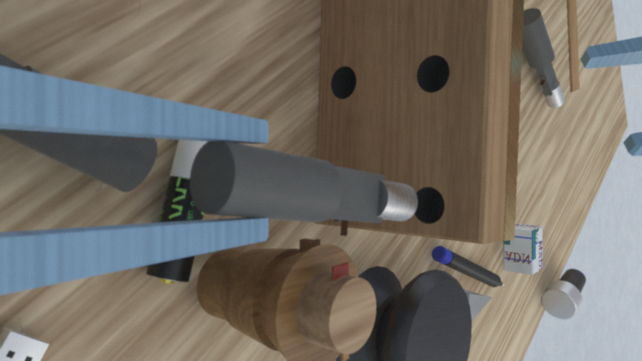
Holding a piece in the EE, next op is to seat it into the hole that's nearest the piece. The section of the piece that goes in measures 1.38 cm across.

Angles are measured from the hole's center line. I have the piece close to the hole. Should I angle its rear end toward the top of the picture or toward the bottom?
Bottom

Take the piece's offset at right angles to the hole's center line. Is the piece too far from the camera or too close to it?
Too far from the camera, by 3.4 mm.

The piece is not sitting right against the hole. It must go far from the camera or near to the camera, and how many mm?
Near to the camera, by 3.4 mm.

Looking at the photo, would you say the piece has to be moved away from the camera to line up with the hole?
No

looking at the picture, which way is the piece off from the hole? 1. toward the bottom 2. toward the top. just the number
2

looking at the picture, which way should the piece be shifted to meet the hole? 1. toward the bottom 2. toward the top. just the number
1

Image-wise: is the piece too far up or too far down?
Too far up
